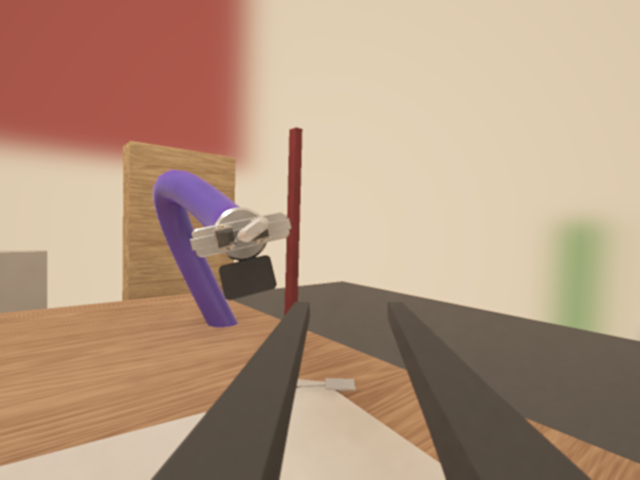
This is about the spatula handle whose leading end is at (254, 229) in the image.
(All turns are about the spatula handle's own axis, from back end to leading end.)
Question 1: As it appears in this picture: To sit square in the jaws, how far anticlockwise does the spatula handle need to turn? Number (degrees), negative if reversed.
-24
